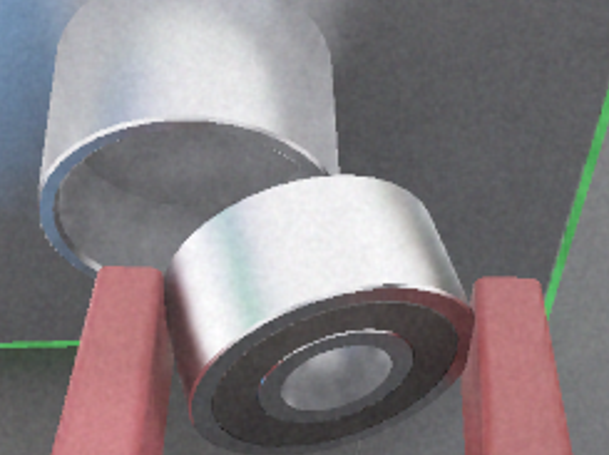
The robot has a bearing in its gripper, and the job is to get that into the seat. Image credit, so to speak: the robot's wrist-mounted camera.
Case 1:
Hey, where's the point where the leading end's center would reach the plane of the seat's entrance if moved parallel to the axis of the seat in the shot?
(296, 188)
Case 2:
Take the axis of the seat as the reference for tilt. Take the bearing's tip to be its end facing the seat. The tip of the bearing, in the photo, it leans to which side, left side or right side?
left
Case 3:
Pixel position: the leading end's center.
(299, 271)
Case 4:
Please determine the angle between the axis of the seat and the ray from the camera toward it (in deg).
53
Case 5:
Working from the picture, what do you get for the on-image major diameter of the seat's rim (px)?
262
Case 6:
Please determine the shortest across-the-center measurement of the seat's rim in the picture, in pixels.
158
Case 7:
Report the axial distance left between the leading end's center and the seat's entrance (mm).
13
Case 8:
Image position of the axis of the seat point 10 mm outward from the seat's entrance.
(188, 283)
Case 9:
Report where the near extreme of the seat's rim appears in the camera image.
(185, 133)
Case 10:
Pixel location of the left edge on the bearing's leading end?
(161, 299)
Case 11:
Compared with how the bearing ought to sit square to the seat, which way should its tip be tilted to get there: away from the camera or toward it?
Toward it
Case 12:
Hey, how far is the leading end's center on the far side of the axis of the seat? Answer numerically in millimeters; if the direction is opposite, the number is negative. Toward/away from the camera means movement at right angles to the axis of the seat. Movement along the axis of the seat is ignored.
-6
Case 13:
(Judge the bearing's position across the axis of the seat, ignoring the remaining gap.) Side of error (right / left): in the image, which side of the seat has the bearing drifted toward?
Right
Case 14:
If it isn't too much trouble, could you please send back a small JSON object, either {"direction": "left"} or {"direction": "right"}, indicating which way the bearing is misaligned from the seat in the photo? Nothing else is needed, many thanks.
{"direction": "right"}
